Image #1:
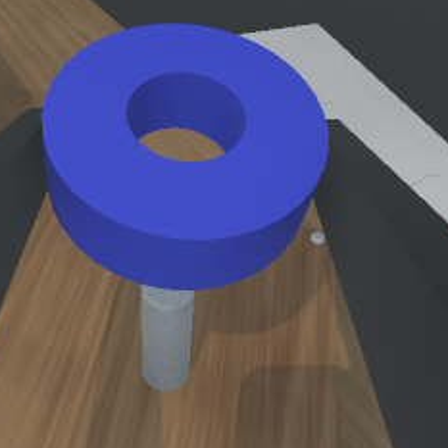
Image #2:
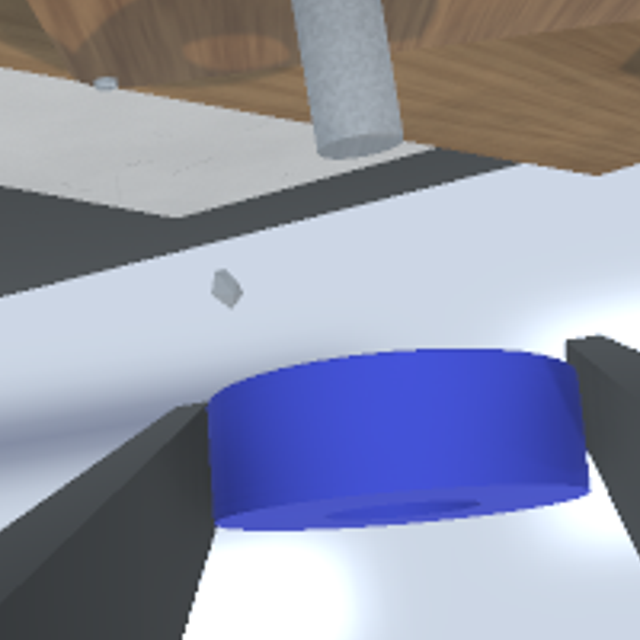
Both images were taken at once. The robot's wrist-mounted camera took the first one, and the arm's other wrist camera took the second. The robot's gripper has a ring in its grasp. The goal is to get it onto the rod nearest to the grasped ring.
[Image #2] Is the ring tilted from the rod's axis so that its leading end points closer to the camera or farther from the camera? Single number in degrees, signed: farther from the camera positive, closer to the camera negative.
11
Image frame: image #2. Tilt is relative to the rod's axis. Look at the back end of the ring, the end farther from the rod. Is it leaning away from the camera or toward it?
Toward it
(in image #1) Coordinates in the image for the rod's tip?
[167, 287]
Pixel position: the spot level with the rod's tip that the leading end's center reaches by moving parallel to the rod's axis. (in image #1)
[174, 283]
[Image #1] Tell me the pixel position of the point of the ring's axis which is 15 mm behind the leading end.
[185, 122]
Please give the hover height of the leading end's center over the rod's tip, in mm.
36.5 mm
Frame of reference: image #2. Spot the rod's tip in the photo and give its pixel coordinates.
[360, 146]
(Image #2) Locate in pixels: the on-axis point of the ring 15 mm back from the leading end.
[401, 494]
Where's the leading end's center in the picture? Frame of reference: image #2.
[392, 394]
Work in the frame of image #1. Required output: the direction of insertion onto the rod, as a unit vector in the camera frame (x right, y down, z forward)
[-0.01, 0.84, 0.54]
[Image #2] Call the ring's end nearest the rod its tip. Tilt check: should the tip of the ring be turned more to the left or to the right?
left
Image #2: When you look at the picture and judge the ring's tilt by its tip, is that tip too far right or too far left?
The tip is too far right.
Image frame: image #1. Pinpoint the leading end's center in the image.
[178, 169]
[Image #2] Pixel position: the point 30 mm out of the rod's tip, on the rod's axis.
[394, 349]
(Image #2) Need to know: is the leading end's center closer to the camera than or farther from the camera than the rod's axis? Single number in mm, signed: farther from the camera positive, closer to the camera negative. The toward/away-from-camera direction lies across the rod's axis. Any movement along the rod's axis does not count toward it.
1.4
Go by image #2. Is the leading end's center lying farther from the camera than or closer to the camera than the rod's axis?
Farther
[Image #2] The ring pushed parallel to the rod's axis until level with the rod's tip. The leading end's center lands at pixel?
[351, 150]
